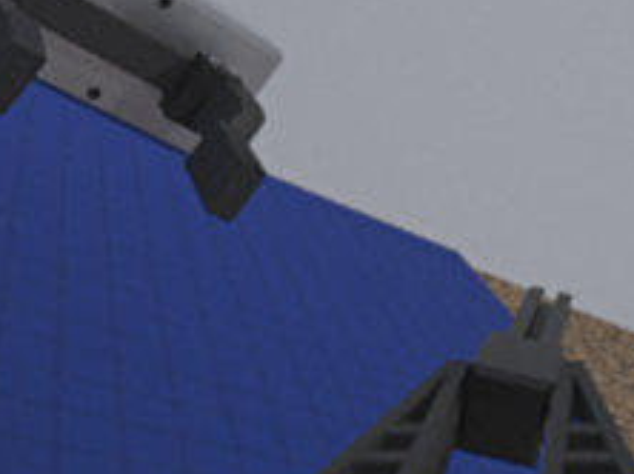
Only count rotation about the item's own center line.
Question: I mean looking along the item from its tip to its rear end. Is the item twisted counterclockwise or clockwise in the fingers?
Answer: Counterclockwise
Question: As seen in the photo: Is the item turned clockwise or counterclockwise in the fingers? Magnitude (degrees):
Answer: Clockwise, 12°
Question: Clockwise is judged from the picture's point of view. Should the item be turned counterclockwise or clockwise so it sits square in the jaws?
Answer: Counterclockwise
